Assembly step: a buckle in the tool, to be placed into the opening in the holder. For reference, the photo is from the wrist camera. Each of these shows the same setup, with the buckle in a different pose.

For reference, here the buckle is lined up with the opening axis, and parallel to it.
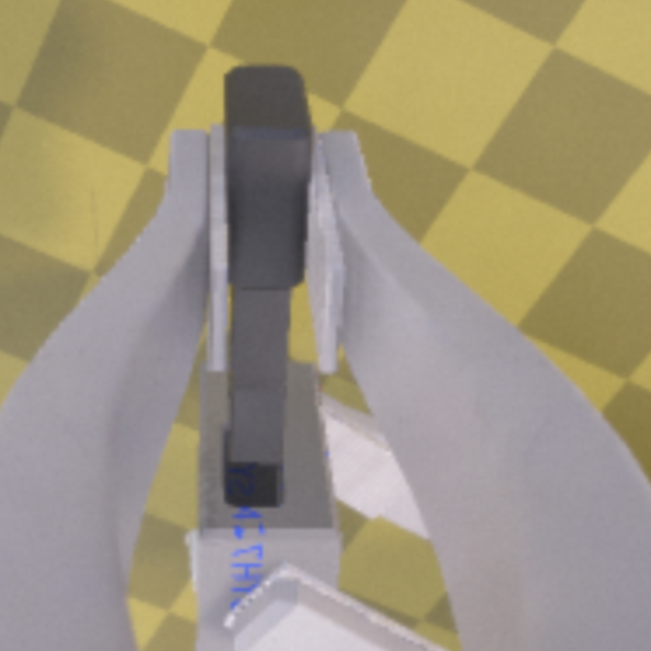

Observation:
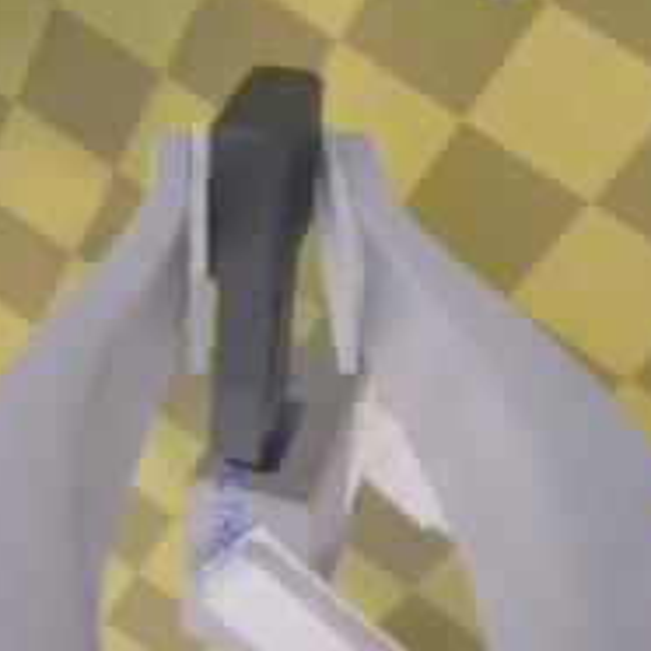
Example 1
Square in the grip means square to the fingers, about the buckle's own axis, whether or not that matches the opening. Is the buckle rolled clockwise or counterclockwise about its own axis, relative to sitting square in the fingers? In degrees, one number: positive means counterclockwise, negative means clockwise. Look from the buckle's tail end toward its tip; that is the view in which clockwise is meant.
-17

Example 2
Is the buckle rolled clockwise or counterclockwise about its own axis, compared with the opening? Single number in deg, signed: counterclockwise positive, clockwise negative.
3
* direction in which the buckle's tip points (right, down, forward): [-0.03, 0.87, 0.49]
